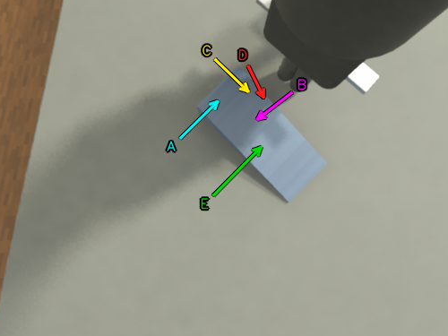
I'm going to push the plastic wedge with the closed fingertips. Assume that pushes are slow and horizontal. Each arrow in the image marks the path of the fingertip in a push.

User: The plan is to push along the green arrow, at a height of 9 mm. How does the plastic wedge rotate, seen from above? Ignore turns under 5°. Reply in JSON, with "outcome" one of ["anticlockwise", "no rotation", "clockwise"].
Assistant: {"outcome": "anticlockwise"}
